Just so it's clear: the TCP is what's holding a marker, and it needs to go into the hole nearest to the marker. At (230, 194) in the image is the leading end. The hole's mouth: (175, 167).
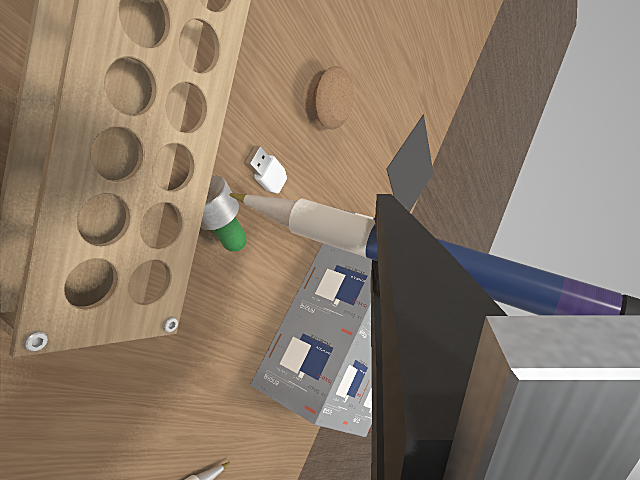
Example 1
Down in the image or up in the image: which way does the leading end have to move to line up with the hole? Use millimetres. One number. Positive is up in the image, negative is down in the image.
4.0

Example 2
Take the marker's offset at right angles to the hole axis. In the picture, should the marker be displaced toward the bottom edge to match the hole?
No

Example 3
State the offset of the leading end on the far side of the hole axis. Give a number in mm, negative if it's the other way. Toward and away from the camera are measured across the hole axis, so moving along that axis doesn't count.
2.3

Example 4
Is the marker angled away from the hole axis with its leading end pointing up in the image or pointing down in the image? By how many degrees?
Up, 1°

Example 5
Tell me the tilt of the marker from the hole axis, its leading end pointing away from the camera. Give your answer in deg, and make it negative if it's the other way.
-11
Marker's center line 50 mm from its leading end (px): (358, 234)
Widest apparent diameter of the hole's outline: 49 px
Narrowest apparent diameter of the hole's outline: 41 px
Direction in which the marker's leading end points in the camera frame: [-0.88, -0.29, 0.38]
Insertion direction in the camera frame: [-0.80, -0.25, 0.55]
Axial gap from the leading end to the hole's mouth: 30.8 mm
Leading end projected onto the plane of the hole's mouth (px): (177, 179)
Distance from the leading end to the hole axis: 4.6 mm
